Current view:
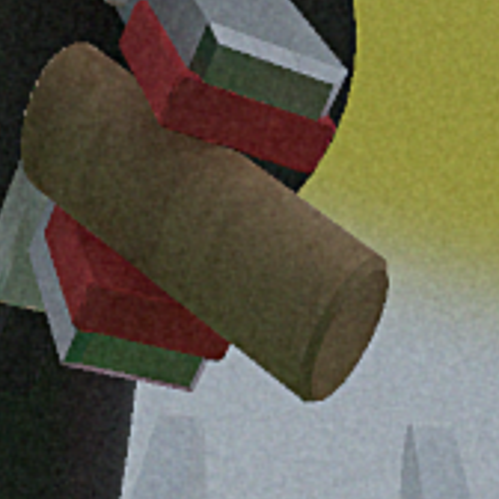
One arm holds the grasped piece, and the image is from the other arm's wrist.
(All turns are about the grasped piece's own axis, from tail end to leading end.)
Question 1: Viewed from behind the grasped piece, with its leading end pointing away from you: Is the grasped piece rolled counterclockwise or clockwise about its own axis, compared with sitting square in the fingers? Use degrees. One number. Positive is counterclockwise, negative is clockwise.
-16.2
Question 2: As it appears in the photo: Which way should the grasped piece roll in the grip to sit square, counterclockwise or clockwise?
Clockwise
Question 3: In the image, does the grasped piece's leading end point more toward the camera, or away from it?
Toward
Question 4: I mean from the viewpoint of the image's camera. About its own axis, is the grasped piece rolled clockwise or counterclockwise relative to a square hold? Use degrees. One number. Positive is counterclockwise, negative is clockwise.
16.2
